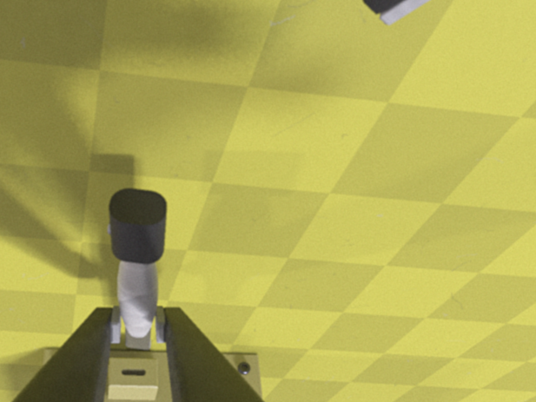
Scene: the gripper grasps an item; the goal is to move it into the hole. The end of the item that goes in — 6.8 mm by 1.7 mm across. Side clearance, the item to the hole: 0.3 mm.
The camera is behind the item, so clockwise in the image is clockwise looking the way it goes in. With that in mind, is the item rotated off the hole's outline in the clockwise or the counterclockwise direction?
It's rotated off in the clockwise direction.
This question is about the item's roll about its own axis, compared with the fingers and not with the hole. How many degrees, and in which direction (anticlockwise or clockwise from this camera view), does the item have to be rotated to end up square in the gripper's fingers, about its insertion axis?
8°, anticlockwise
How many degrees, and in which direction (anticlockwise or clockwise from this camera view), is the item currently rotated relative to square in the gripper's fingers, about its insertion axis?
8°, clockwise
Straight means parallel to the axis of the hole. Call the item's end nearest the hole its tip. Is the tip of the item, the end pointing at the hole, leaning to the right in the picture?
Yes
